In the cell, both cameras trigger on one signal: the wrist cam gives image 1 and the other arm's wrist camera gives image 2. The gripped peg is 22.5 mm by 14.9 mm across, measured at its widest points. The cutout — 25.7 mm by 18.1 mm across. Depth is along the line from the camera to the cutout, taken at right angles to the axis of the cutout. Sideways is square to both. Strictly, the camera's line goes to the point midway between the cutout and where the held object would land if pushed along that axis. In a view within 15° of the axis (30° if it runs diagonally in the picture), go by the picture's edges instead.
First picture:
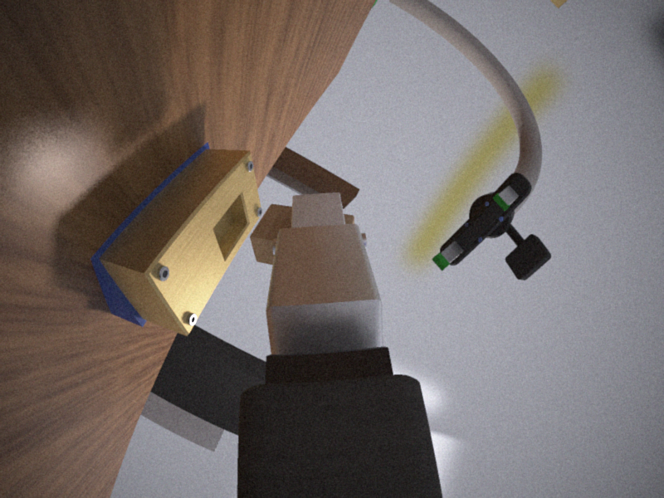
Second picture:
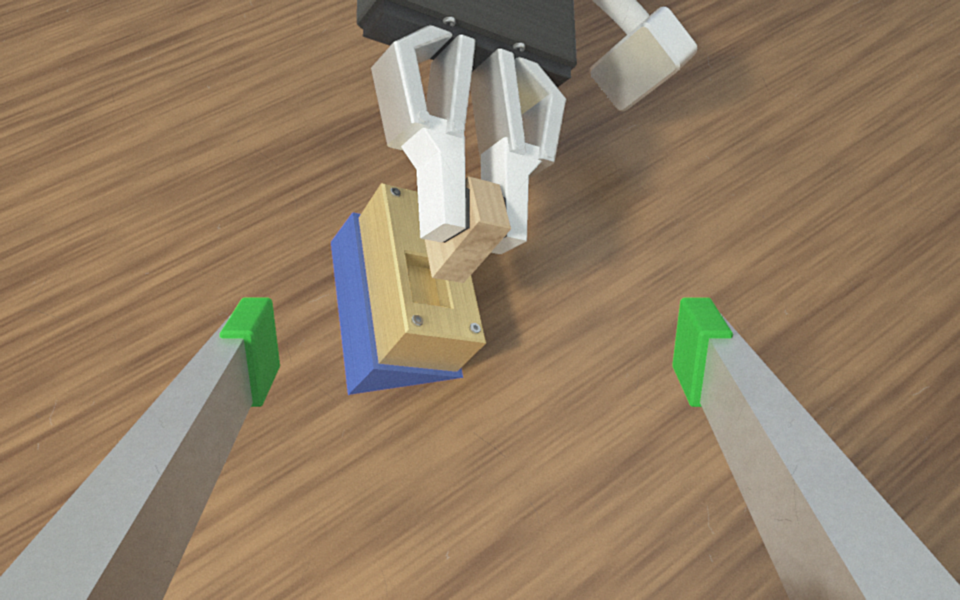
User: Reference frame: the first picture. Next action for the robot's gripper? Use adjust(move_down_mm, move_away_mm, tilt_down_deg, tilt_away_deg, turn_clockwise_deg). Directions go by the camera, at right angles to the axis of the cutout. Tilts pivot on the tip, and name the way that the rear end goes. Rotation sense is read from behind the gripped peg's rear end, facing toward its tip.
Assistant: adjust(-0.6, -1.0, 0, 0, 0)
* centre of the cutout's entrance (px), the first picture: [233, 225]
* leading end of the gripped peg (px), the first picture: [262, 232]
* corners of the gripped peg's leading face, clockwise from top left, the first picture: [269, 205], [273, 228], [255, 259], [249, 236]
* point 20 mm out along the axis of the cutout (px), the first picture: [272, 232]
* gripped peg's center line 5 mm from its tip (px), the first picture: [273, 233]
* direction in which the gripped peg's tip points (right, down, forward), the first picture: [-0.97, -0.16, 0.19]
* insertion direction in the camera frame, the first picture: [-0.97, -0.16, 0.19]
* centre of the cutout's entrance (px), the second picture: [428, 278]
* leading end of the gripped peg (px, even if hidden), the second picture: [442, 259]
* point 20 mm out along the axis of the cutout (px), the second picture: [450, 252]
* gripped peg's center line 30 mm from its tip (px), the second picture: [478, 215]
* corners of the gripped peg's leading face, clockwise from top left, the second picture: [424, 236], [452, 241], [461, 282], [432, 277]
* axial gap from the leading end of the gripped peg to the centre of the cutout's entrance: 14.9 mm
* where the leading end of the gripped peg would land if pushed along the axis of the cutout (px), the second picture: [426, 279]
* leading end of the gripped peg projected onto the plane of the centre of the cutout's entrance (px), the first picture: [234, 227]
